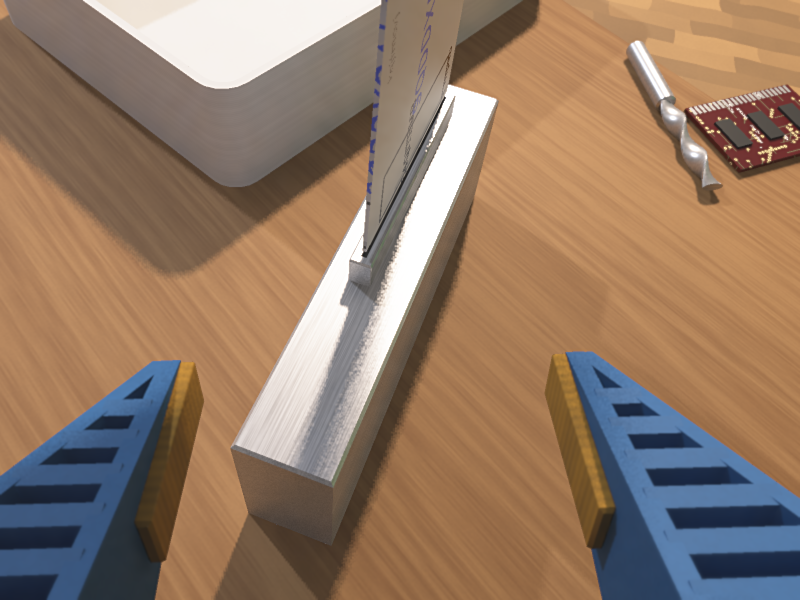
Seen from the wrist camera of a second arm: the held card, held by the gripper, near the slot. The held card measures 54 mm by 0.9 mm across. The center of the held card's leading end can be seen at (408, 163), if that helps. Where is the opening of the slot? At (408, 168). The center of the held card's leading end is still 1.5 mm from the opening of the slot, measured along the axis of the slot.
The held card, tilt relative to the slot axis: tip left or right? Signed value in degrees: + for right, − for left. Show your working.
Tip at (408, 163)
30 mm back along its center line: (425, 46)
If it were straight, that would be at (424, 46)
The difference has a component of 0.6 px right
At about 5.4 px/mm, that's 0.6 / 5.4 = 0.1 mm
Its rear end leans asin(0.1 / 30) = 0° that way
So: 0
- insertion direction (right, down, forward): [-0.09, 0.57, 0.82]
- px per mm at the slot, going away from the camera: 3.2
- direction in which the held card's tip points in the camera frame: [-0.09, 0.56, 0.82]
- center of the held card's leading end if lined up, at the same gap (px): (408, 163)
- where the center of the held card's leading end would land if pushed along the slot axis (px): (408, 168)
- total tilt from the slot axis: 0°
